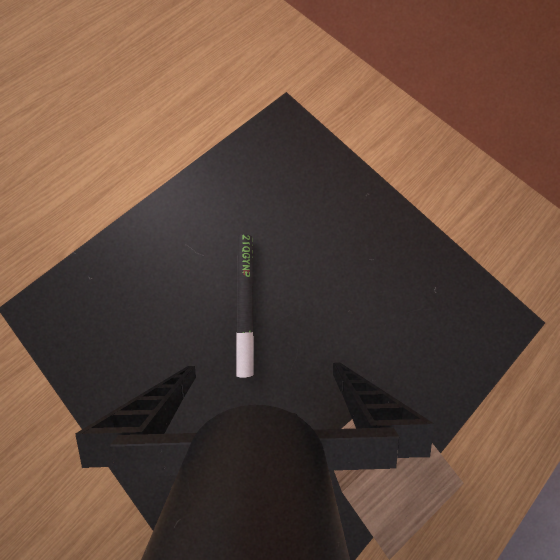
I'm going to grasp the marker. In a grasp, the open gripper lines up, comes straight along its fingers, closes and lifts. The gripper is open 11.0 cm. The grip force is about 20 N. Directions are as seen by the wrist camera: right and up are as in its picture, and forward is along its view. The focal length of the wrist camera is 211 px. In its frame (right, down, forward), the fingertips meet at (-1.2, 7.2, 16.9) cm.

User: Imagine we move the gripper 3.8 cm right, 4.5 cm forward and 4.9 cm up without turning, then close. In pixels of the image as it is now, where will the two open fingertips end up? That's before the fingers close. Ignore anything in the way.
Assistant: (250, 303) and (358, 301)

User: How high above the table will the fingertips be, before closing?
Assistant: 1.0 cm

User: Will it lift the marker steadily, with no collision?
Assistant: No.

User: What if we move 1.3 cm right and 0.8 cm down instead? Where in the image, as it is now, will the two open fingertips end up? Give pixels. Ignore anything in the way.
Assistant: (211, 382) and (348, 378)

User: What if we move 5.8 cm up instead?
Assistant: (195, 298) and (332, 296)

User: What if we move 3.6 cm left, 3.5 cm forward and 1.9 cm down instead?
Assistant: (172, 376) and (286, 373)
